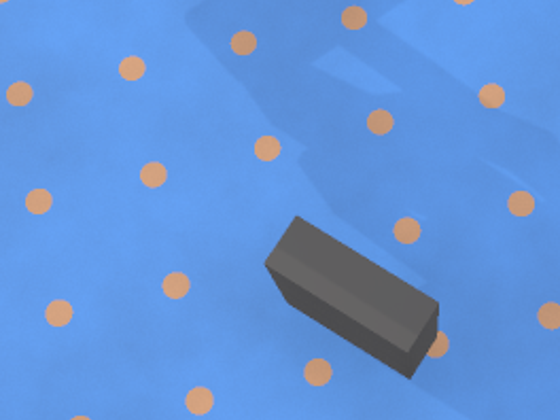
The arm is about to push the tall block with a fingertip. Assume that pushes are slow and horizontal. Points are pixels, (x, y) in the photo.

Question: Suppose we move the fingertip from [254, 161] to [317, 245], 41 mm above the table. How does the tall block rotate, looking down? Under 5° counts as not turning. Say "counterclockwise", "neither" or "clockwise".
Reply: neither
